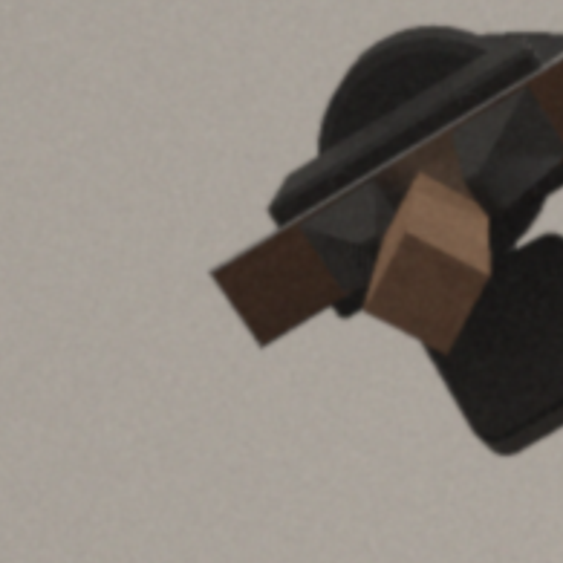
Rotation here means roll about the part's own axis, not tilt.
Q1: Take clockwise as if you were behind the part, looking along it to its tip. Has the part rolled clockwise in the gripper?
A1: yes
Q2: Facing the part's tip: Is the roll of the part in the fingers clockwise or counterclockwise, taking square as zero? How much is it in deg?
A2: counterclockwise, 29.7°
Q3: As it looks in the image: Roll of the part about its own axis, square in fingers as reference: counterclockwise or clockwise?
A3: counterclockwise
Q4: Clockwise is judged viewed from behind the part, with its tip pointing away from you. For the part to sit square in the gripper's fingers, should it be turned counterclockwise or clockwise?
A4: counterclockwise
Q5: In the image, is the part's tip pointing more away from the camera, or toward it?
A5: toward
